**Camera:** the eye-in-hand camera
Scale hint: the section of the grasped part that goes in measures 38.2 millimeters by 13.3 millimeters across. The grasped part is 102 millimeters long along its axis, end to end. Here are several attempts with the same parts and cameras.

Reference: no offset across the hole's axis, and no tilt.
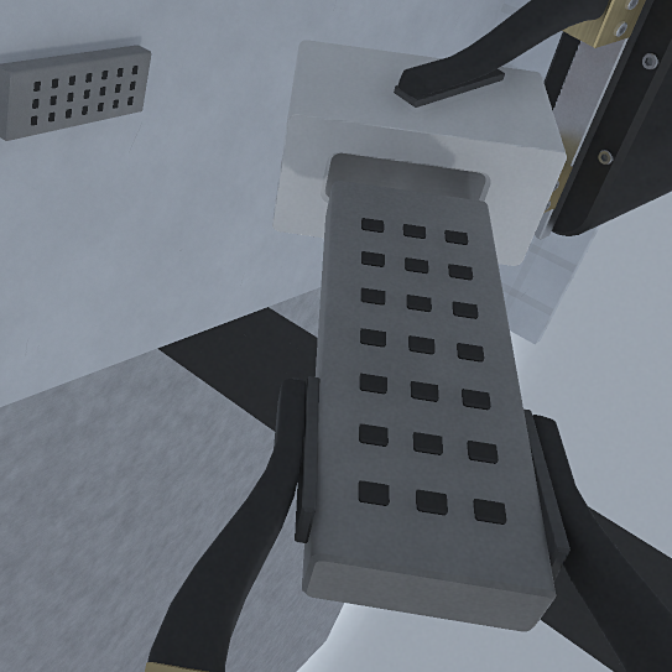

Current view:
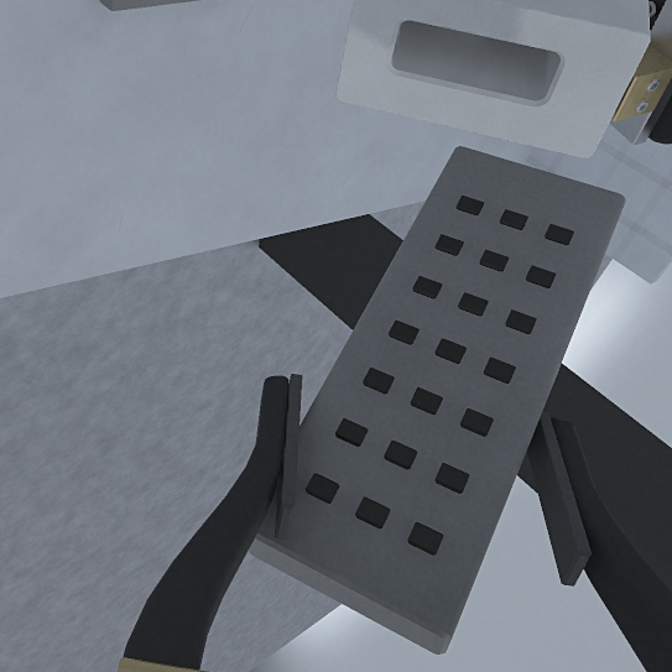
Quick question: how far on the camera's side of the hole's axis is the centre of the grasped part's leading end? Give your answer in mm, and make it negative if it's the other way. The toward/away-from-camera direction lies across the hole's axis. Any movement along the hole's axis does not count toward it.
-11.4
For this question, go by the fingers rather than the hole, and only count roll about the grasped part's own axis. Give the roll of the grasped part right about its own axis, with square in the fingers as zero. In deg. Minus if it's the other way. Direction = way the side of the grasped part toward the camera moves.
-10
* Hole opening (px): [472, 63]
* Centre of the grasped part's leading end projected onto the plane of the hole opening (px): [541, 107]
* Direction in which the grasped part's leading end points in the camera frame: [0.50, -0.73, 0.47]

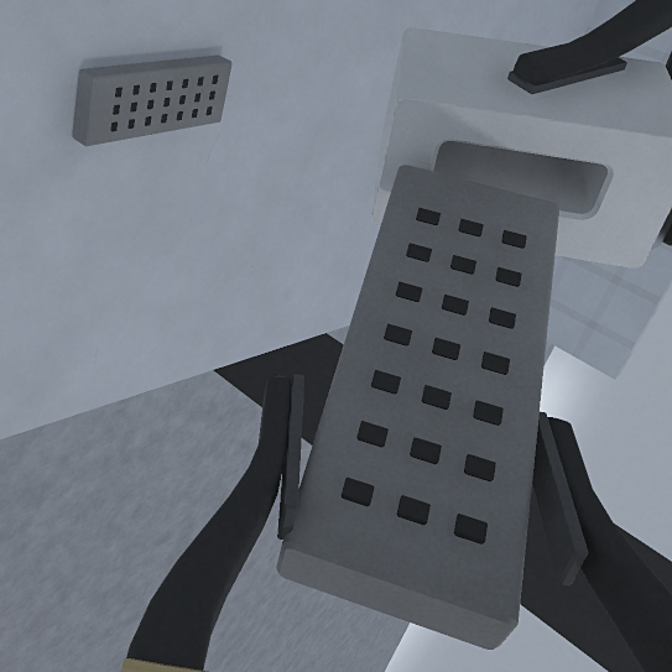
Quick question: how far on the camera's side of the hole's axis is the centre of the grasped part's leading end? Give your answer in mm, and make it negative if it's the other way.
-1.6
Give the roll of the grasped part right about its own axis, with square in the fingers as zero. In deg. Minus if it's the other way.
-1
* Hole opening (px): [516, 180]
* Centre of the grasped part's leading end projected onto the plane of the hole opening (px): [471, 190]
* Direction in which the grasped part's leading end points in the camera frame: [0.32, -0.69, 0.65]

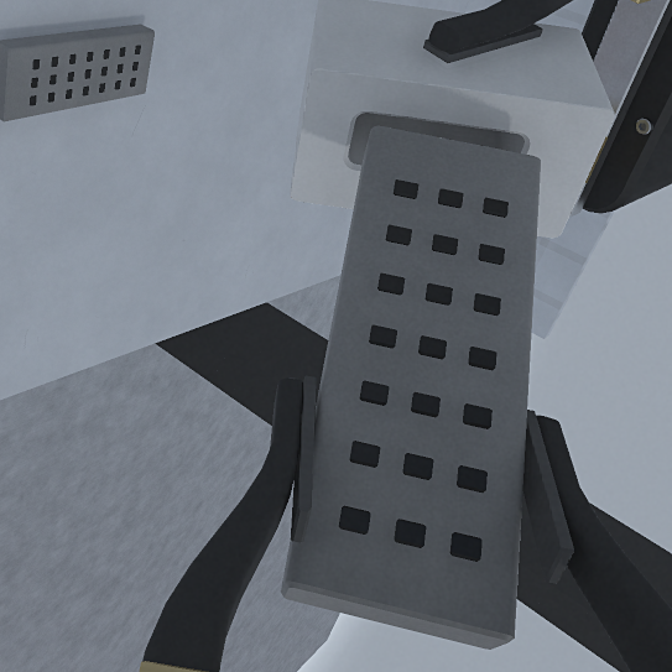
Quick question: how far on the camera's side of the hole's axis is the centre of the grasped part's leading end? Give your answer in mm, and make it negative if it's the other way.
1.2
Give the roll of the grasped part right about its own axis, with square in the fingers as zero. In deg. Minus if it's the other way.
-1
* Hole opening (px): [434, 151]
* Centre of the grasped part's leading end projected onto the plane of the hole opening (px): [448, 145]
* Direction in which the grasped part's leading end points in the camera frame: [0.23, -0.84, 0.49]

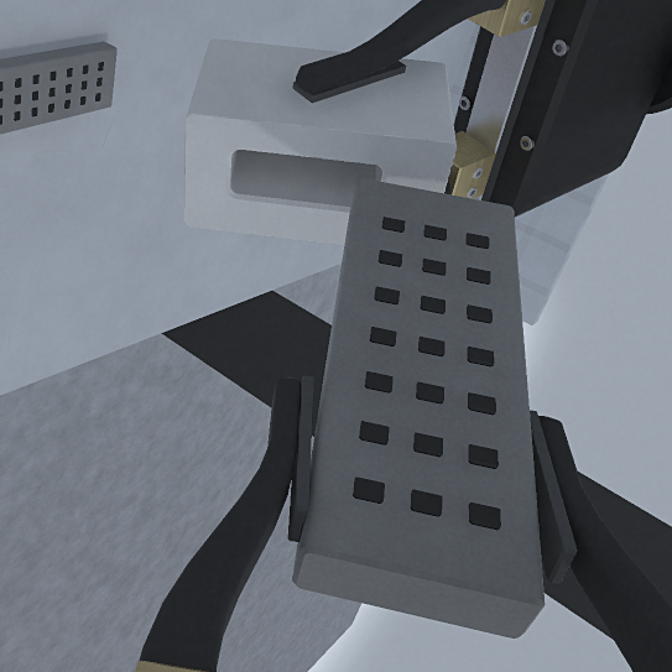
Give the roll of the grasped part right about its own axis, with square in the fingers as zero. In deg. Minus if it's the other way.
0
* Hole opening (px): [304, 182]
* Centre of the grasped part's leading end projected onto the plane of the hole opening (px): [427, 182]
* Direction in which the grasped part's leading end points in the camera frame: [0.20, -0.66, 0.73]
